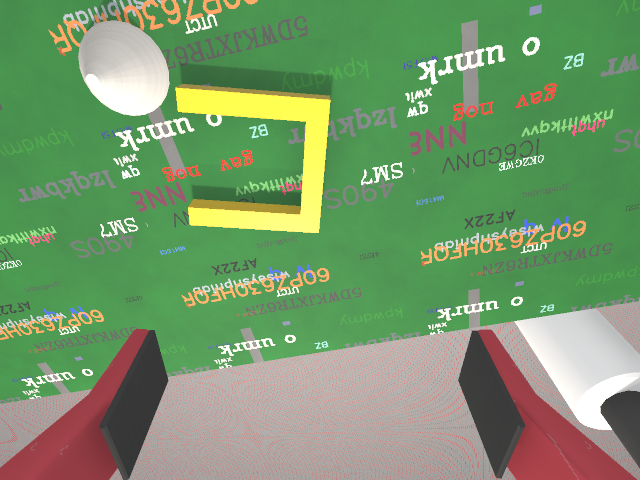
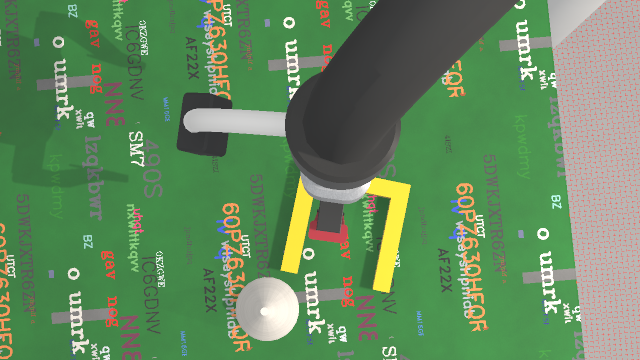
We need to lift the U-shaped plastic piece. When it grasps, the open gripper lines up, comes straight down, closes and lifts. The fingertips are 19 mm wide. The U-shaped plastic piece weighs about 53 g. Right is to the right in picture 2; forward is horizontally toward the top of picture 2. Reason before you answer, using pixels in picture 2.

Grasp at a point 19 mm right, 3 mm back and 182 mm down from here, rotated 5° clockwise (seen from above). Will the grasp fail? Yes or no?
Open fingertips: (347, 225) and (366, 137)
Their height above the table: 19 mm
Way in: clear.
Between the pads: nothing. They close 4 mm short of it.
Answer: Yes
